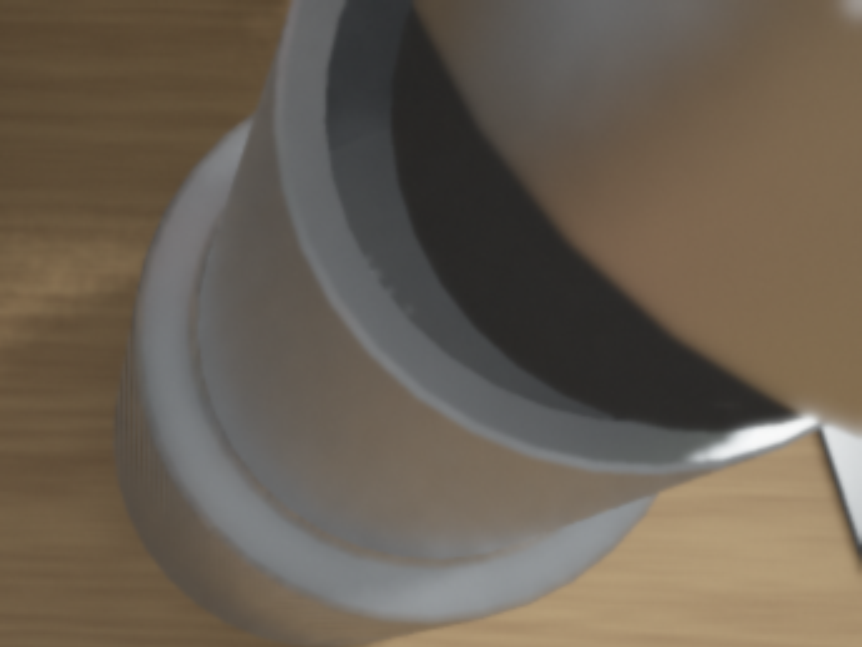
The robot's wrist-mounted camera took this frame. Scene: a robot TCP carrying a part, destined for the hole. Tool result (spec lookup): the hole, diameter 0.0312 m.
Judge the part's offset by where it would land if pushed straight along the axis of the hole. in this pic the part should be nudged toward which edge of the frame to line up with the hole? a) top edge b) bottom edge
a

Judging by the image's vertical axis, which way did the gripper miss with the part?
Down

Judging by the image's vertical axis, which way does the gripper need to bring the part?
Up
